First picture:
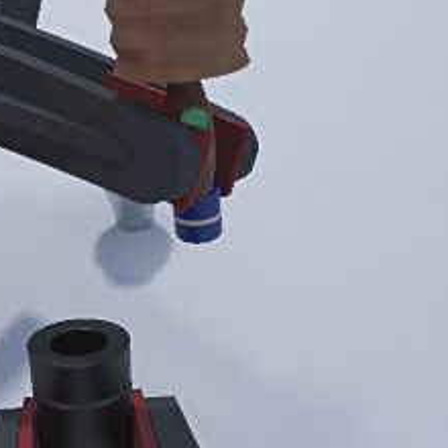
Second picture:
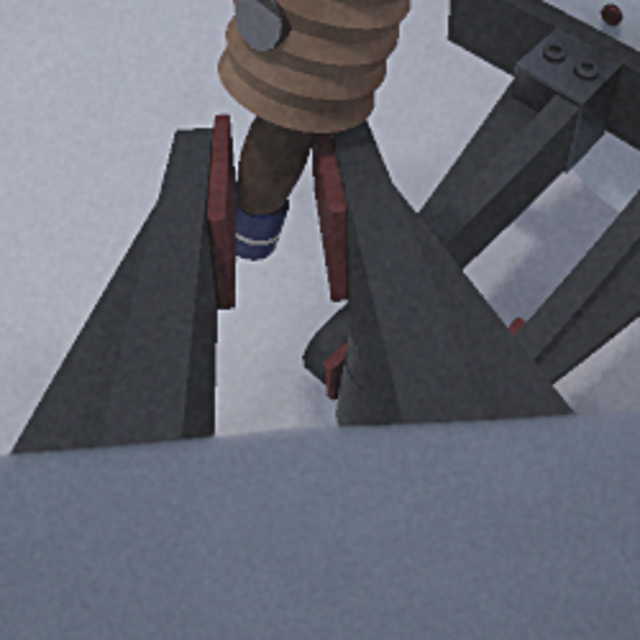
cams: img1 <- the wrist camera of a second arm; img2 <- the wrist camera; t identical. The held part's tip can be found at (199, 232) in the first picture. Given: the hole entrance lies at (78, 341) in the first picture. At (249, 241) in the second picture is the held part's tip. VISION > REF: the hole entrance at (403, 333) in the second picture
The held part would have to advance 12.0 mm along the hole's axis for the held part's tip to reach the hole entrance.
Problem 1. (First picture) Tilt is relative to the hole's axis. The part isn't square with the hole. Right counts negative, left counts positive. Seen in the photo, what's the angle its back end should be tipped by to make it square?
-6°
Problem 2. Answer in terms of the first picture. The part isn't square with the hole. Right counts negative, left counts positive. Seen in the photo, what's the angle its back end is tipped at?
6°
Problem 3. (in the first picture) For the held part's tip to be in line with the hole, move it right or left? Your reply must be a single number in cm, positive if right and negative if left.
-1.94
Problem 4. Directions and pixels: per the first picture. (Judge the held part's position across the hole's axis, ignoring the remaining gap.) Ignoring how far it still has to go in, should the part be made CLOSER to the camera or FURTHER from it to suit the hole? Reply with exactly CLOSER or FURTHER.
CLOSER
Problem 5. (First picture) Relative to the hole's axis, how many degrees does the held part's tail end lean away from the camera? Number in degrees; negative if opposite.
-9
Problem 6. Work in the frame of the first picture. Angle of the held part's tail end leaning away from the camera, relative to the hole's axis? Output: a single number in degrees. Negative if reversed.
-9
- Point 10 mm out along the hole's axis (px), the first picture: (73, 280)
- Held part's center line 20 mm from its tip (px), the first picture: (187, 117)
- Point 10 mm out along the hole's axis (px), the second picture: (413, 290)
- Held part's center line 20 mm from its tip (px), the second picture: (281, 133)
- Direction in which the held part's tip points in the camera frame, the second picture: [-0.23, 0.77, 0.60]
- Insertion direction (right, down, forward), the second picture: [-0.05, 0.78, 0.63]
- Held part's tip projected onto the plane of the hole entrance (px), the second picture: (247, 295)
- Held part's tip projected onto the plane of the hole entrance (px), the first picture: (198, 299)
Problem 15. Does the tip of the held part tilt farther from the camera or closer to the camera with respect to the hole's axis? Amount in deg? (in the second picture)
3° closer
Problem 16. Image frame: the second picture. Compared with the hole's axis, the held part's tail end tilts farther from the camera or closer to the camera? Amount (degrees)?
3° farther
